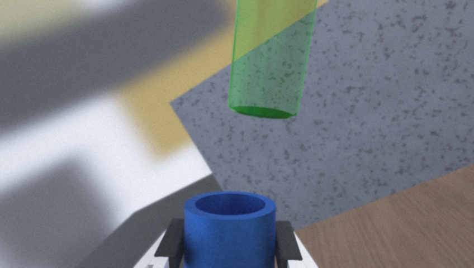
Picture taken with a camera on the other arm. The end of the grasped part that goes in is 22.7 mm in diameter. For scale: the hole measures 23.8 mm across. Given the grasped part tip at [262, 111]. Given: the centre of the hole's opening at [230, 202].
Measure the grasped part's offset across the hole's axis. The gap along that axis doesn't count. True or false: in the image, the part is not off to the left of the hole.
True

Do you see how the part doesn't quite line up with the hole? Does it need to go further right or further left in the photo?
It needs to go further left.

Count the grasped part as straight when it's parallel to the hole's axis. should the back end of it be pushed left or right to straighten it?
left

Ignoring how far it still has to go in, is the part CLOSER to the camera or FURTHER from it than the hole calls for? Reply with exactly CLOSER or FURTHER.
CLOSER

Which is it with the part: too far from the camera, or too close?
Too close to the camera, 2.0 mm.

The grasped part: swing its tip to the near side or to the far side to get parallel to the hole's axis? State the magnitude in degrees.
Near side, 14 deg

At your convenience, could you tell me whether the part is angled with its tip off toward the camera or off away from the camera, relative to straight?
Away

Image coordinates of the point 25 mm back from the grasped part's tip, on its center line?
[272, 29]

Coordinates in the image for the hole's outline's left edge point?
[195, 201]

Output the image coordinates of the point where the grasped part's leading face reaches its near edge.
[263, 118]

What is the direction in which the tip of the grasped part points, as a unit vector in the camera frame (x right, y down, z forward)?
[-0.10, 0.96, 0.27]

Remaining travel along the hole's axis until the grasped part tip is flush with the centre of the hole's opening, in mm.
30.9 mm

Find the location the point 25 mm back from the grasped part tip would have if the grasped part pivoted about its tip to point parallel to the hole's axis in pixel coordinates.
[263, 34]

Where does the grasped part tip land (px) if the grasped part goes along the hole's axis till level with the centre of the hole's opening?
[260, 205]
